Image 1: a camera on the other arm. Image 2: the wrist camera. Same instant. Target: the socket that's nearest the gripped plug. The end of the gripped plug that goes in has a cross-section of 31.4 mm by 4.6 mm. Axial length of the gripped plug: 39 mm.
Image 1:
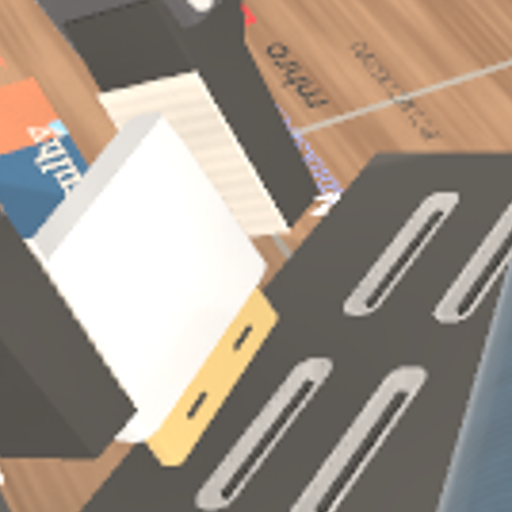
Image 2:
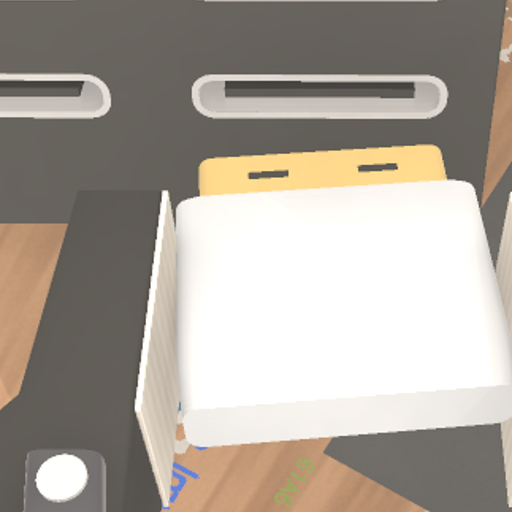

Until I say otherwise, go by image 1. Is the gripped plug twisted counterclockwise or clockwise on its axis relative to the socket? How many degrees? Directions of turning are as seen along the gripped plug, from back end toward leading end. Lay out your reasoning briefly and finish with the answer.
Across its leading end, its midline runs from (169, 467) to (270, 315)
Matched to the socket, that would run from (169, 467) to (270, 315)
So it's rolled about 0°
Final answer: 0 deg
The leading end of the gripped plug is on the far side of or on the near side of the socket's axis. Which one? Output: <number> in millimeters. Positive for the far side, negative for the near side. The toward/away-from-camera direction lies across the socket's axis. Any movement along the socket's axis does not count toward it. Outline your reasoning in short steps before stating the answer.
Image 1: leading end at (222, 388), socket at (266, 430)
Image 2: leading end at (320, 163), socket at (319, 96)
Let g be the gap along the axis, d the offset away from image 1's camera, and s the offset to the right in image 1
s ≈ -3.1 mm
In image 1 it looks 8.6 mm out along the axis: 0.82 g + 0.57 d = 8.6
In image 2 it looks 0.3 mm across the axis (right is positive): -0.62 d - 0.79 s = 0.3
Solving: g = 8.1 mm, d = 3.5 mm
Final answer: 3.5
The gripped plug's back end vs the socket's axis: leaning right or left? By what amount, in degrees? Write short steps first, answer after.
Leading end at (222, 388)
30 mm back along its center line: (116, 242)
If it were straight, that would be at (142, 228)
The difference has a component of 29.1 px left
At about 7.02 px/mm, that's 29.1 / 7.02 = 4.1 mm
Its back end leans asin(4.1 / 30) = 8° that way, so its leading end points right
Final answer: Left, 8 deg
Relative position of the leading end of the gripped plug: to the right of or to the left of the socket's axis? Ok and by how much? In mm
Left, 3.1 mm
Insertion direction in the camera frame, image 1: [0.38, 0.80, 0.46]
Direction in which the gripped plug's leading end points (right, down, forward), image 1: [0.50, 0.74, 0.46]
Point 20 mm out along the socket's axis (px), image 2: (317, 195)
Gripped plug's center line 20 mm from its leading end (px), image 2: (335, 281)
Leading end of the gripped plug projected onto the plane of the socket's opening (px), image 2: (321, 125)
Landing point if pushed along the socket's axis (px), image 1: (241, 428)
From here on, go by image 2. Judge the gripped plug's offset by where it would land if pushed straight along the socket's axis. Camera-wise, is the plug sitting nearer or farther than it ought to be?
farther
